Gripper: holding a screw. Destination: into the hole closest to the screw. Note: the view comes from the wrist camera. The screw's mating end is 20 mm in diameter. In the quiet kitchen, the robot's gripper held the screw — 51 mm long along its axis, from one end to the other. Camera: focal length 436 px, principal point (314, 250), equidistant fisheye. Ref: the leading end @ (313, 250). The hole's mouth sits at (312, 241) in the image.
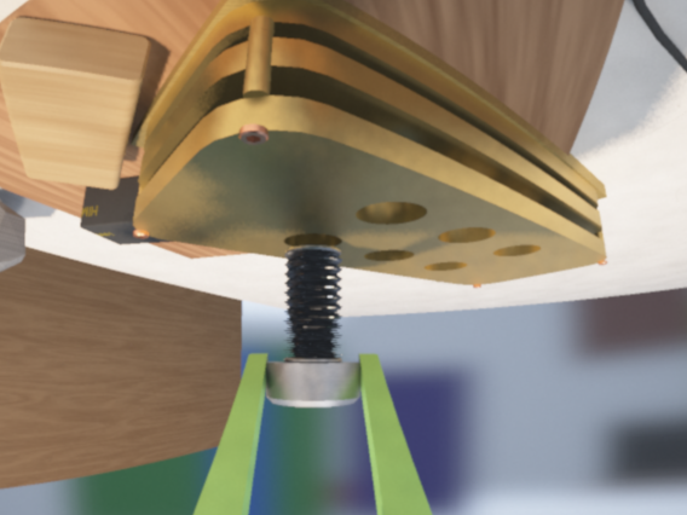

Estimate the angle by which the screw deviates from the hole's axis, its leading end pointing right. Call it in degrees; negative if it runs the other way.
0
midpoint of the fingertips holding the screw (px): (313, 360)
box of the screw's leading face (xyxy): [287, 244, 339, 256]
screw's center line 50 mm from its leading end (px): (313, 398)
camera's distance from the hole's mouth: 15.1 cm
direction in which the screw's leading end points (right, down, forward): [0.00, -0.97, 0.24]
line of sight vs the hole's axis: 75°

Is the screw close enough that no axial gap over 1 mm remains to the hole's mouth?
no
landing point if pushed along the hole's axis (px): (313, 241)
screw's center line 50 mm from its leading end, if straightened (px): (313, 398)
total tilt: 0°
